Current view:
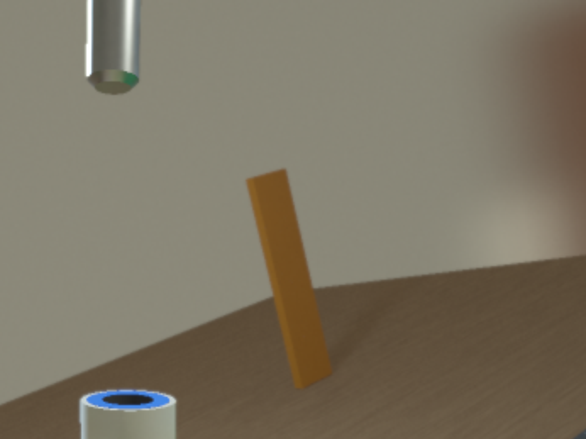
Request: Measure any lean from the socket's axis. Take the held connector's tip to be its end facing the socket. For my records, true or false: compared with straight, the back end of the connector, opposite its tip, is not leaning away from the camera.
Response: False
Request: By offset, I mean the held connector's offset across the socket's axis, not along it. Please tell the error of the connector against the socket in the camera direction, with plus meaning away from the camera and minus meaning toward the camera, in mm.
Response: -2.8 mm
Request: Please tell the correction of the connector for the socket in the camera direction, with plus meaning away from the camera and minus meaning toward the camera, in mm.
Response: +2.8 mm
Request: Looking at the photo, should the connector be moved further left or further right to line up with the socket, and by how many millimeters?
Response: Further right, 1.9 mm
